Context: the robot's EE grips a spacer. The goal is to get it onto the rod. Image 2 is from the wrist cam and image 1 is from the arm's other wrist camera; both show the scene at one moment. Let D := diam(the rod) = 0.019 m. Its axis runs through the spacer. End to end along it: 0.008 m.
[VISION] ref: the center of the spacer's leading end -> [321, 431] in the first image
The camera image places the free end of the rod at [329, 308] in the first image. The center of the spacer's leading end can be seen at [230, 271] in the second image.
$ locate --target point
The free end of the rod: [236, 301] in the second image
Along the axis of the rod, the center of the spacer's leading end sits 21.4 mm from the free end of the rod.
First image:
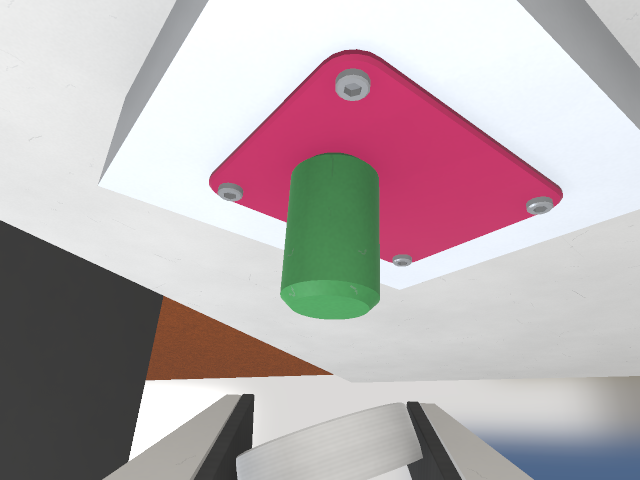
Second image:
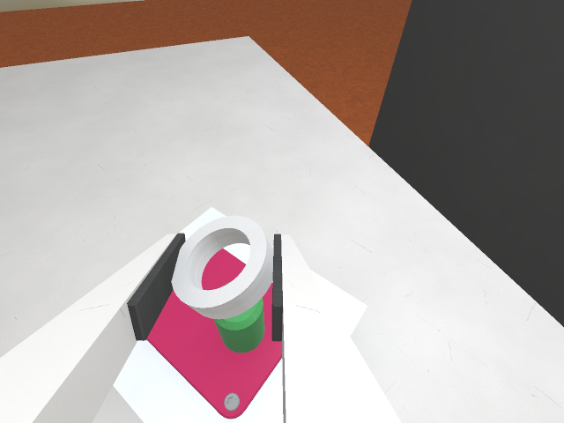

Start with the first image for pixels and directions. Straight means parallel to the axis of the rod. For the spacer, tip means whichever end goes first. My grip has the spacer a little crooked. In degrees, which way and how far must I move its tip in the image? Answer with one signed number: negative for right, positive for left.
-19°
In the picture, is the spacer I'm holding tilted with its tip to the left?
Yes
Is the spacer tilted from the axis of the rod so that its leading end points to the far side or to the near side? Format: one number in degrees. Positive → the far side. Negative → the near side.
1
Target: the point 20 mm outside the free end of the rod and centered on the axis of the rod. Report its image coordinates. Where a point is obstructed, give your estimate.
[324, 422]
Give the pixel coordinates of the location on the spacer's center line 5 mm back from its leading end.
[330, 463]
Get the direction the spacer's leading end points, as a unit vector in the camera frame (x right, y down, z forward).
[-0.29, -0.85, 0.43]
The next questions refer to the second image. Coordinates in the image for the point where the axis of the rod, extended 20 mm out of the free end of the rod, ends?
[230, 273]
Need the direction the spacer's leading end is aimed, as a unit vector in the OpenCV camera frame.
[0.31, 0.60, 0.73]
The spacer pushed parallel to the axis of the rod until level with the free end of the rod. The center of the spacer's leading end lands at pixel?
[237, 301]
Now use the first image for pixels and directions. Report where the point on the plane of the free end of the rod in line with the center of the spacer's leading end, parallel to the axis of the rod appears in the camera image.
[327, 308]
